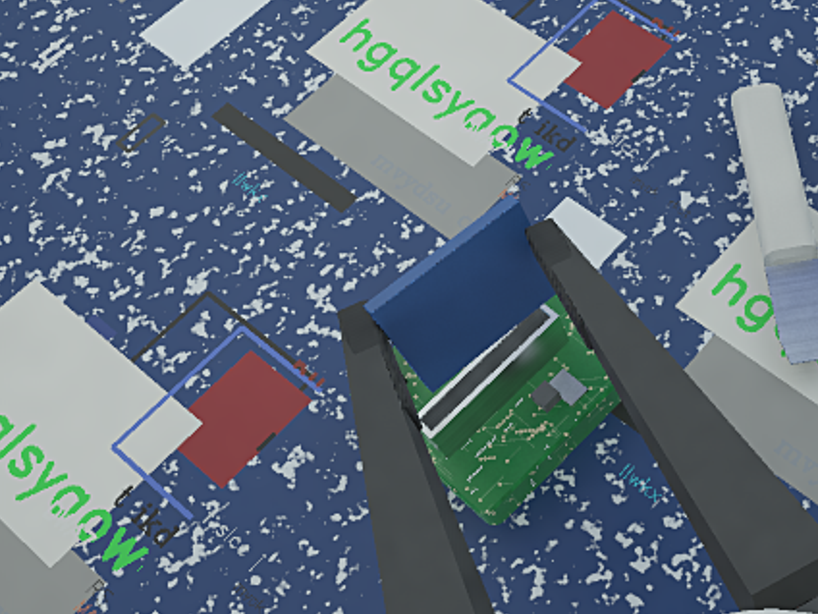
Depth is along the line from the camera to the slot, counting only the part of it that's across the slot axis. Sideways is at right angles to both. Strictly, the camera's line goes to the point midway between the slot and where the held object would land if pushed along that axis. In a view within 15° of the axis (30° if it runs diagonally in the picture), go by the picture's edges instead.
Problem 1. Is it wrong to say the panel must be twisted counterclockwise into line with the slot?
No
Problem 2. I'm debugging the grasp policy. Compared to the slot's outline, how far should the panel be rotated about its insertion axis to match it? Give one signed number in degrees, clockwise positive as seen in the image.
-5.2°
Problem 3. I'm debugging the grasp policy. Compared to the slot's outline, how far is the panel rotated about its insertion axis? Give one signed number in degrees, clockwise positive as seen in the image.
5.2°
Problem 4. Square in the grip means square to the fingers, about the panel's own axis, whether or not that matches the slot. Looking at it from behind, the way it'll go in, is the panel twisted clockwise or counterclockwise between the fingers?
counterclockwise
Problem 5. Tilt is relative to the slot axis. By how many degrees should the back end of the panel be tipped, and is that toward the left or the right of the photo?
1.5°, toward the right.
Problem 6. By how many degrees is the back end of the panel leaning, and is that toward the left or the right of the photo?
1.5°, toward the left.
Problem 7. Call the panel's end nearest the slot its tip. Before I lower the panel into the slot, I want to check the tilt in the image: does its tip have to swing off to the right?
No
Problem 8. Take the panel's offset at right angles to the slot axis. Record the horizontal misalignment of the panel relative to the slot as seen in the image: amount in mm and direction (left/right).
5.7 mm right
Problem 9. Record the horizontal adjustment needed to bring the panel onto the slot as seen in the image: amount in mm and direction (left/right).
5.7 mm left
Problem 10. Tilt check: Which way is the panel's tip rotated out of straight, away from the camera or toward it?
The tip is rotated 8.1° toward the camera.
